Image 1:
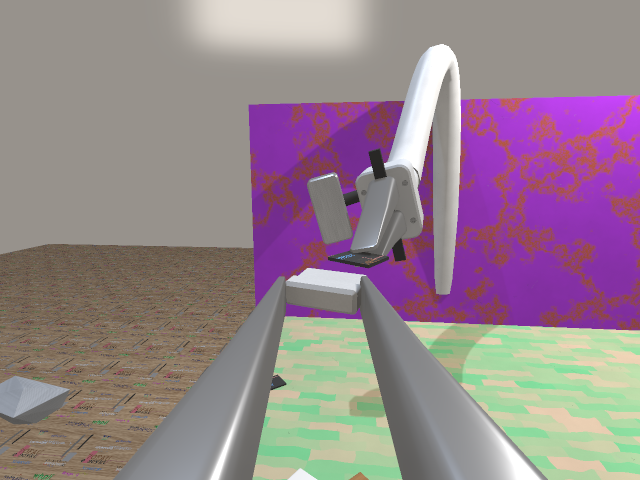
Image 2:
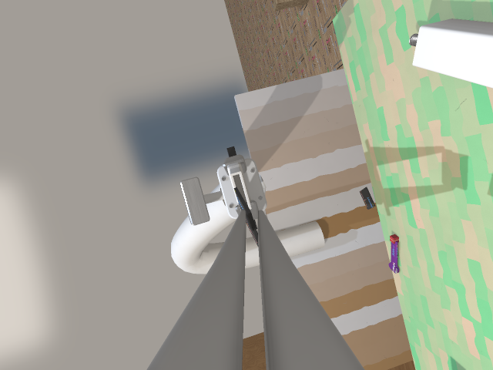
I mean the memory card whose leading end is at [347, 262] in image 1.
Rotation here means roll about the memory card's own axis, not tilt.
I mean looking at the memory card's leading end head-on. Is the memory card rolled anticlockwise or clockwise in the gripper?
clockwise
